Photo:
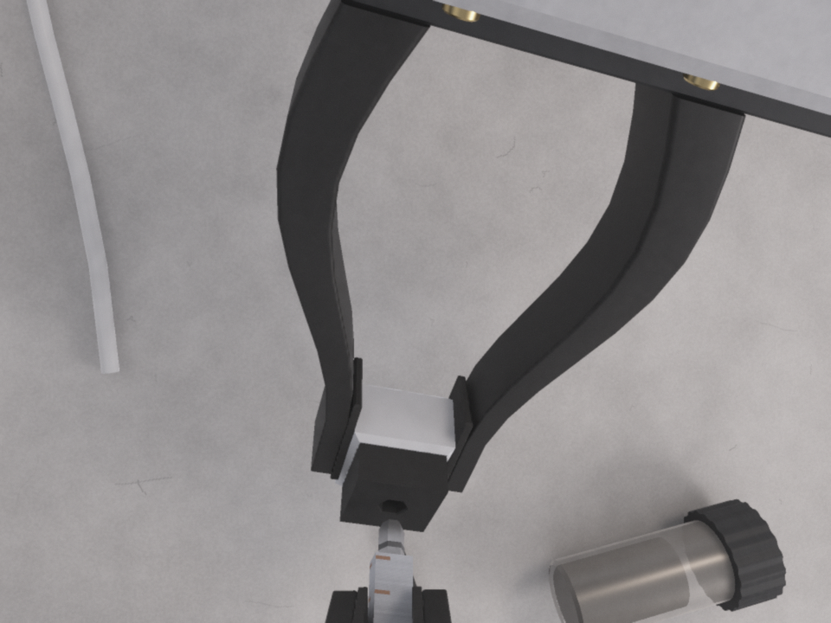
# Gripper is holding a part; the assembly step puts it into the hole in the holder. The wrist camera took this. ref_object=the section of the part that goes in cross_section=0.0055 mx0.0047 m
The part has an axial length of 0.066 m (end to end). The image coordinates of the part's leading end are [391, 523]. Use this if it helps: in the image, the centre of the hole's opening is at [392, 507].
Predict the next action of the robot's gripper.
It's lined up and straight, so slide it straight in.
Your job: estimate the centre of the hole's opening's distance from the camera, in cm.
15.5 cm
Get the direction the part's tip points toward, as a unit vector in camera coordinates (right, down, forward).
[-0.01, -0.72, 0.69]
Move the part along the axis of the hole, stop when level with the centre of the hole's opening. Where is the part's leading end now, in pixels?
[392, 507]
